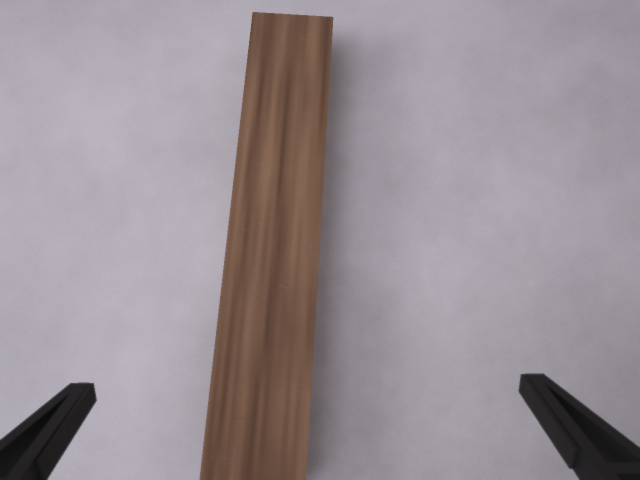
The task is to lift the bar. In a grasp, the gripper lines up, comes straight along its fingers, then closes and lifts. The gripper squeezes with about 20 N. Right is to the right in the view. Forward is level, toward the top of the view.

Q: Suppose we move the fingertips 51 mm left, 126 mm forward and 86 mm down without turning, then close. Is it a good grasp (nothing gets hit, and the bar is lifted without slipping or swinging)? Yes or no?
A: No

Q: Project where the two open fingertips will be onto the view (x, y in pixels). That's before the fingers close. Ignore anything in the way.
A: (93, 91) and (298, 90)

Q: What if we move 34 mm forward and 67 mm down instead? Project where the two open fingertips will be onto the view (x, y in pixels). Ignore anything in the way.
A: (183, 292) and (437, 288)

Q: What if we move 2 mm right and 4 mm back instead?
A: (101, 409) and (528, 400)

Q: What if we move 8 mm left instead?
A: (55, 391) and (479, 382)

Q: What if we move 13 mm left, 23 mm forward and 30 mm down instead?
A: (101, 305) and (423, 300)

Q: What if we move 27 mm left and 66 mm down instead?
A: (92, 391) and (361, 386)

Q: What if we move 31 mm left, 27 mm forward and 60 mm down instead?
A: (84, 308) and (352, 303)

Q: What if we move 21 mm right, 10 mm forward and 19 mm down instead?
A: (215, 348) and (566, 342)
